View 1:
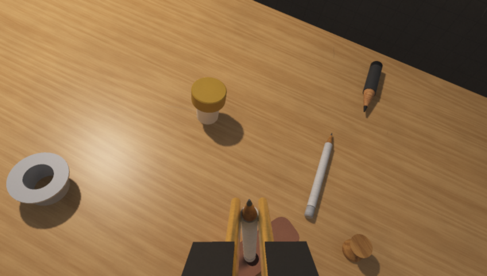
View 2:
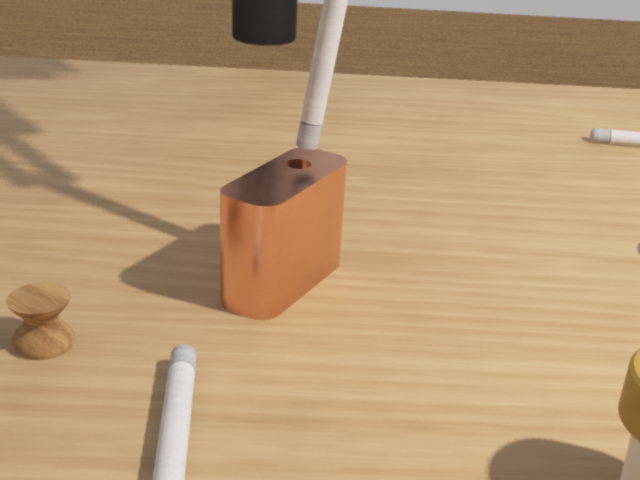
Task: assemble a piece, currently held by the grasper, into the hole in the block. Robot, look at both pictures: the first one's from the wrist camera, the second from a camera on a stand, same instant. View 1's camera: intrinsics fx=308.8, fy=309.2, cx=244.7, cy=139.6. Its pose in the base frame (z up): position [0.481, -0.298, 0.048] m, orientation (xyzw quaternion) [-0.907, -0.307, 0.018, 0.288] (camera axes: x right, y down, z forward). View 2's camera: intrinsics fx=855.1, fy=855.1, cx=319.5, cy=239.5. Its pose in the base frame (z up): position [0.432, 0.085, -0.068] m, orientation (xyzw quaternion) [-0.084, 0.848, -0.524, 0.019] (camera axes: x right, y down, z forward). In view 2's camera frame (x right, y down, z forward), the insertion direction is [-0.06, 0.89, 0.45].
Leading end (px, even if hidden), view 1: x=249, y=256
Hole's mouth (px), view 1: x=252, y=258
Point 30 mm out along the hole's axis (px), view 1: x=259, y=249
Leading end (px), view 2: x=306, y=148
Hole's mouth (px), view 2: x=298, y=163
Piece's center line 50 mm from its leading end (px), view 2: x=331, y=23
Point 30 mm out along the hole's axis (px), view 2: x=301, y=91
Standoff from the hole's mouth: 6.6 mm
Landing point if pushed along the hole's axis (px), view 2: x=305, y=163
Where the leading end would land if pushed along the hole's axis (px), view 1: x=248, y=258

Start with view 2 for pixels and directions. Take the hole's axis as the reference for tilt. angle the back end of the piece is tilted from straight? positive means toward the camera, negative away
-4°

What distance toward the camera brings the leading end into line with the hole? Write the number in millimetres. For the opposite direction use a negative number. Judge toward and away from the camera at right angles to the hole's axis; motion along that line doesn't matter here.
+0.9

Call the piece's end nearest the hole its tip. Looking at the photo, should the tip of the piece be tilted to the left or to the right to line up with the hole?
To the right.

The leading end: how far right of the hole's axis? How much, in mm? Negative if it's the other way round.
+2.8

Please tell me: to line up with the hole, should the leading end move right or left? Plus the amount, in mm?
Left, 2.8 mm

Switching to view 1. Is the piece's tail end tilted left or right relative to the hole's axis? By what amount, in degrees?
Left, 9 degrees
